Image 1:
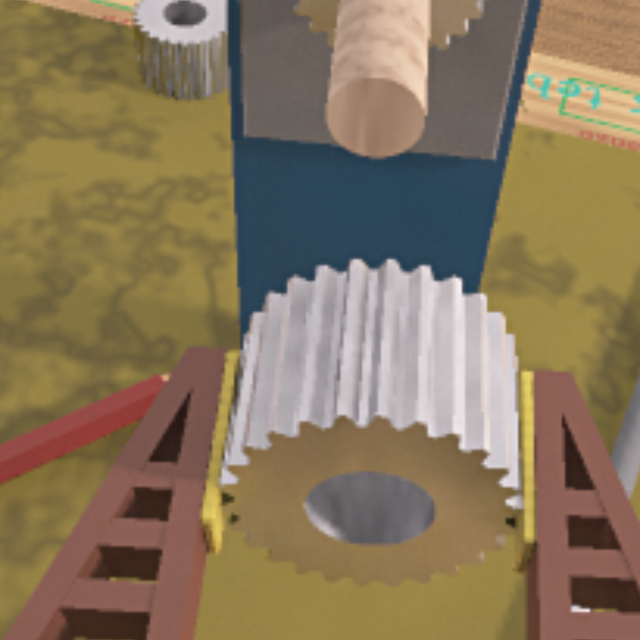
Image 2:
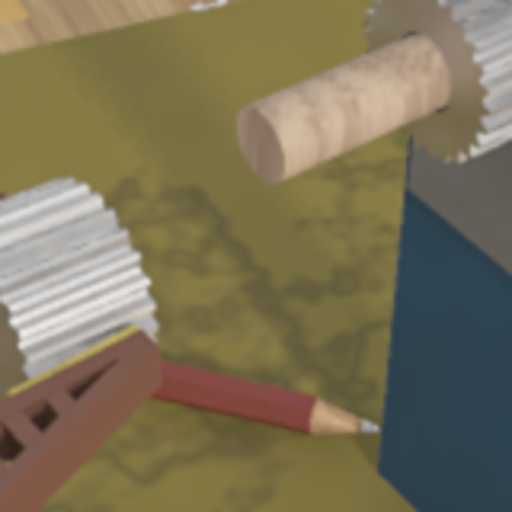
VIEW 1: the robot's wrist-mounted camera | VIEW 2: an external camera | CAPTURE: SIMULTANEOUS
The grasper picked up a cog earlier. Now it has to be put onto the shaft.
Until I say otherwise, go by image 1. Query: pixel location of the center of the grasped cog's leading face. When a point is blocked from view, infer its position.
(380, 358)

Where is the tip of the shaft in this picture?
(375, 118)

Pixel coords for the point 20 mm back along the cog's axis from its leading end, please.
(371, 498)

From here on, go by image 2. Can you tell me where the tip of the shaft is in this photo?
(260, 145)

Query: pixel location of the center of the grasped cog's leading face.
(99, 277)

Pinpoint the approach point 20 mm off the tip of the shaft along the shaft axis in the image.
(154, 192)

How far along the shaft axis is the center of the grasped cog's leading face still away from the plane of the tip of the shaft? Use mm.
32 mm

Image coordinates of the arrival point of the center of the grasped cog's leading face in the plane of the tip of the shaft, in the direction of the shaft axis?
(270, 198)

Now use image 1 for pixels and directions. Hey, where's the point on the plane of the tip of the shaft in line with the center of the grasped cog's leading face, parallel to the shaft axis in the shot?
(392, 173)

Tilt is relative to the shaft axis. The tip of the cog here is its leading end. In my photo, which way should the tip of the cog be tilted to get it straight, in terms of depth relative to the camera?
Toward the camera

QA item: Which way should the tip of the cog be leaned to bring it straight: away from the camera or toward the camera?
The tip should be leaned 3° toward the camera.

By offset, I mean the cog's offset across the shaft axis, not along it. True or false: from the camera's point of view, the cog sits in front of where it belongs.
False

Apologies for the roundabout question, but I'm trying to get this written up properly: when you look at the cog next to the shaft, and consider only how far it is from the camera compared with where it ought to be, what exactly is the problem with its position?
It's too far from the camera

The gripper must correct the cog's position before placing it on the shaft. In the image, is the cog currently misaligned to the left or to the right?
To the right

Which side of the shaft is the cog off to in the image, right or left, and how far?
Right, 3 mm
